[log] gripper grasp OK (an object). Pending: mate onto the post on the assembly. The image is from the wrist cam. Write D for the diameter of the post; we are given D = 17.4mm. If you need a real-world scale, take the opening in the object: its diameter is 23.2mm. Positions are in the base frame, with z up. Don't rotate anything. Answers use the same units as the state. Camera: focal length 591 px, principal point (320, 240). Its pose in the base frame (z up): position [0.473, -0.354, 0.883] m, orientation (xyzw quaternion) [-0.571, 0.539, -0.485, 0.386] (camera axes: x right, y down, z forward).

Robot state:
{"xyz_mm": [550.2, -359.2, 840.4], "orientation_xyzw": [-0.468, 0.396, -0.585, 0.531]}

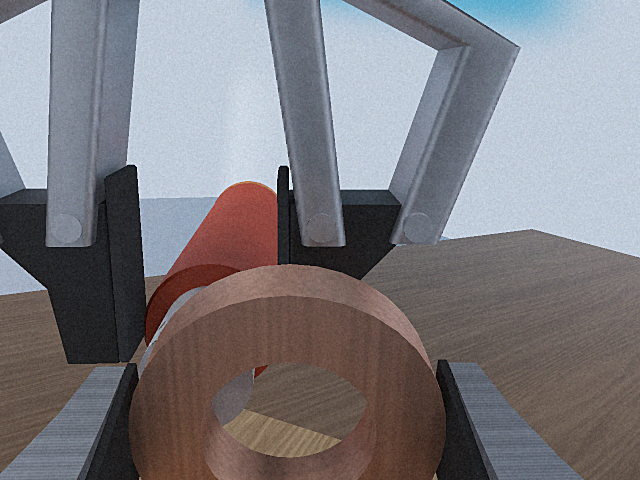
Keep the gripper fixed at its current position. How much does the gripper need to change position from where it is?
[0.0, 0.0, 0.0]

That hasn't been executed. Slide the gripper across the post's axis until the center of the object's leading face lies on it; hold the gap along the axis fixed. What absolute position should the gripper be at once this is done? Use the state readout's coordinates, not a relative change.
[550.2, -345.0, 839.2]
